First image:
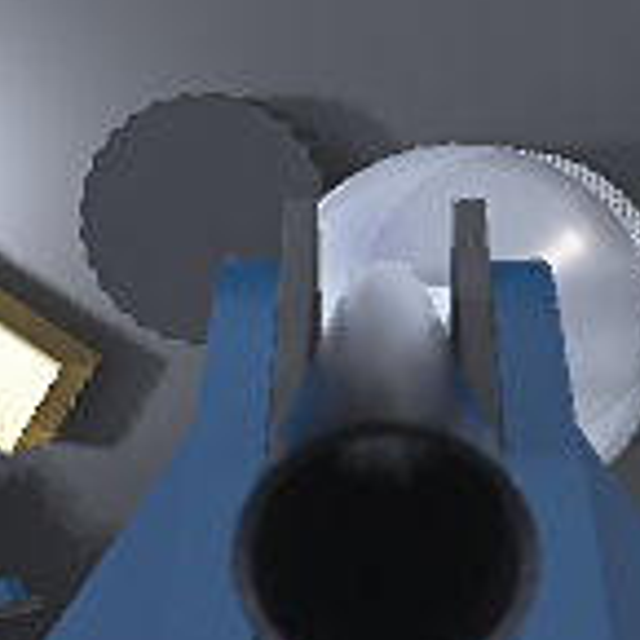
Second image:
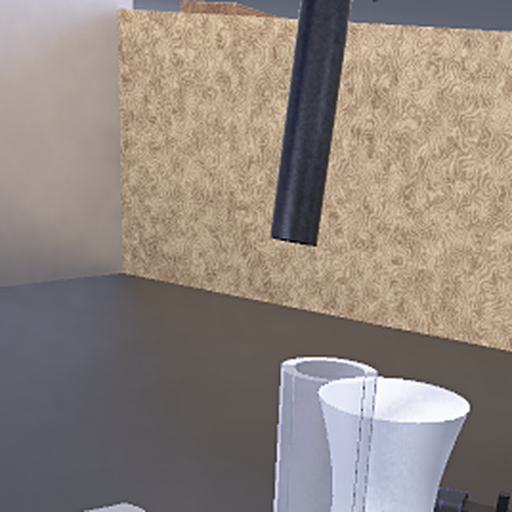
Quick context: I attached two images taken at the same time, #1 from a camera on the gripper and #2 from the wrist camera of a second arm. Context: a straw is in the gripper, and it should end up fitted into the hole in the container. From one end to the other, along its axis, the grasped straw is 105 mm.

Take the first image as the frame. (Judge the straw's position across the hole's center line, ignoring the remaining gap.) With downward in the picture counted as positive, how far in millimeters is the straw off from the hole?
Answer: -10 mm

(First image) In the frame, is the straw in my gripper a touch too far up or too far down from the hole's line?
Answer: up

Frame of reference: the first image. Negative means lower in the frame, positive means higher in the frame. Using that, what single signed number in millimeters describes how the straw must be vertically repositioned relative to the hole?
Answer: -10 mm

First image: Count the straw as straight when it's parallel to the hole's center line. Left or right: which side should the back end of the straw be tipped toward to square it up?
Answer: Left

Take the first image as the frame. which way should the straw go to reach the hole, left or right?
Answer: left

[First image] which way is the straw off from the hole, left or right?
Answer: right
